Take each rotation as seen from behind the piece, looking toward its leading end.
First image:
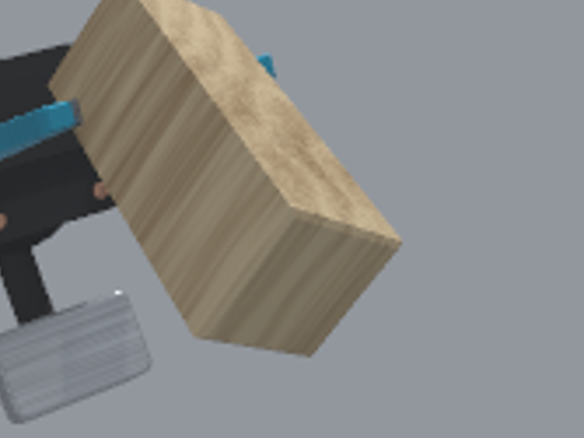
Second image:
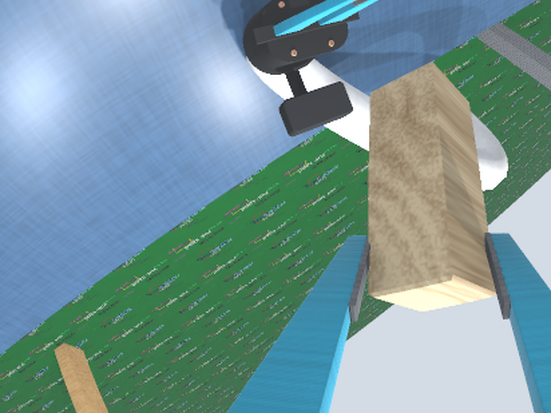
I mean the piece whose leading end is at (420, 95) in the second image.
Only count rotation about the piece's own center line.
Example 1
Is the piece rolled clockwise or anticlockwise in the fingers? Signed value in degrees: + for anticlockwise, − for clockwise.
32

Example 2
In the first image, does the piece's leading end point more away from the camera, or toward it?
Toward
